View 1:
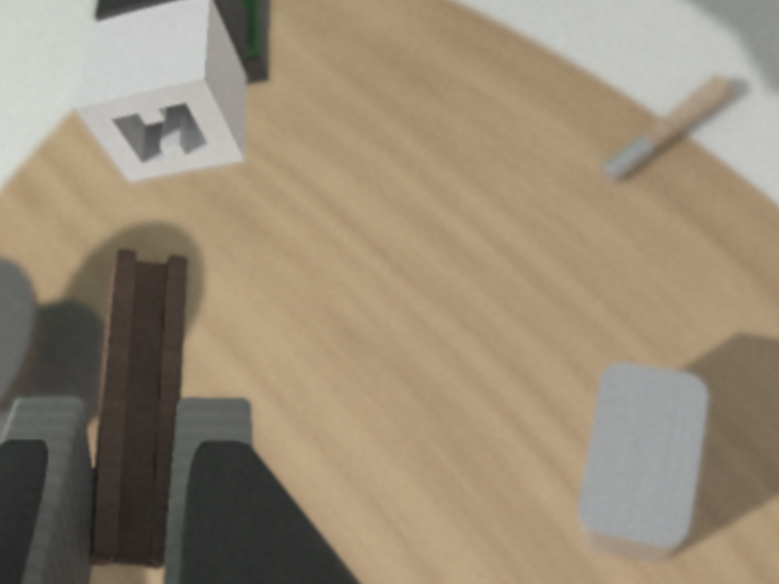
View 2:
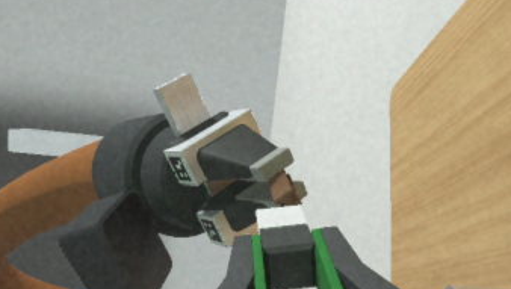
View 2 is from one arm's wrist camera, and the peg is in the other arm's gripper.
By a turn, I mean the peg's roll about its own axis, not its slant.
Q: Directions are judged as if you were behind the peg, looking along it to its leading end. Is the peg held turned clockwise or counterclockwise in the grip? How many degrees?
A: clockwise, 13.9°
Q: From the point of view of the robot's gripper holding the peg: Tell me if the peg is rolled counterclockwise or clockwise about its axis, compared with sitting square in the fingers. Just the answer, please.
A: clockwise
